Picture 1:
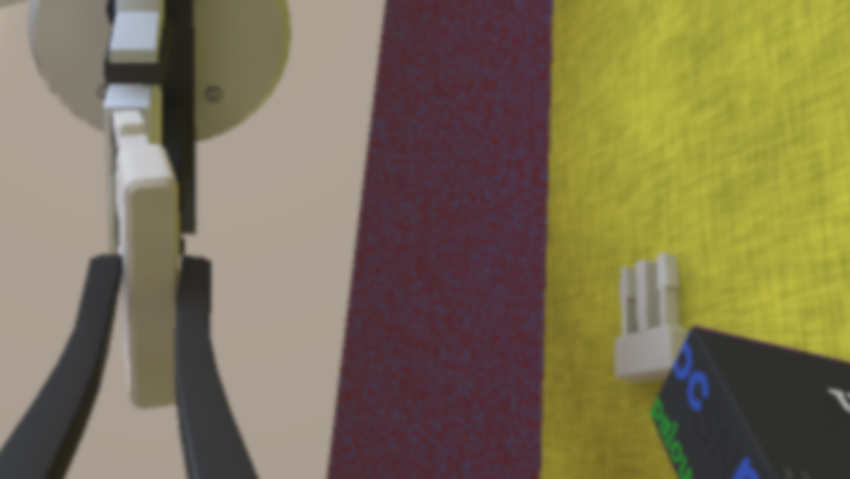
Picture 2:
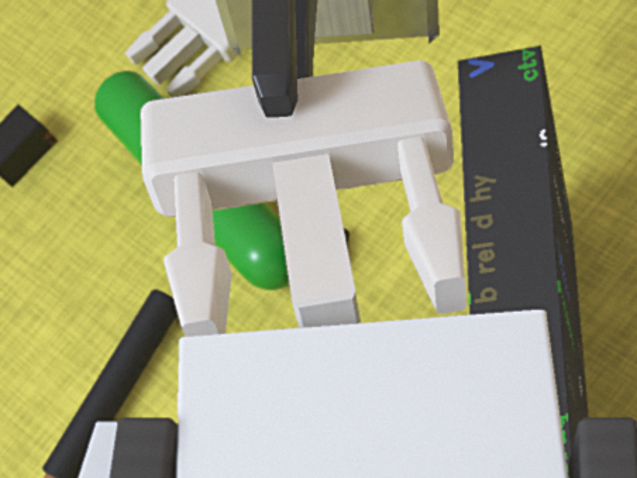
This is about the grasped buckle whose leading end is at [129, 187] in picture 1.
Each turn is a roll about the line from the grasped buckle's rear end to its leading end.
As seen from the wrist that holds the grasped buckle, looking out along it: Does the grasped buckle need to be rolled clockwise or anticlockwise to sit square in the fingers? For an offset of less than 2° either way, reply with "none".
none
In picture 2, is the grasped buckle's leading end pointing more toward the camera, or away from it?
Toward
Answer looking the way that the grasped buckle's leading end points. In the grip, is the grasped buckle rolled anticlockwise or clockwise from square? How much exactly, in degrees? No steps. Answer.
1° anticlockwise
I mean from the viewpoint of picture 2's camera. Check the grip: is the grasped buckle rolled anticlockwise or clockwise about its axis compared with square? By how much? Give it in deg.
1° clockwise
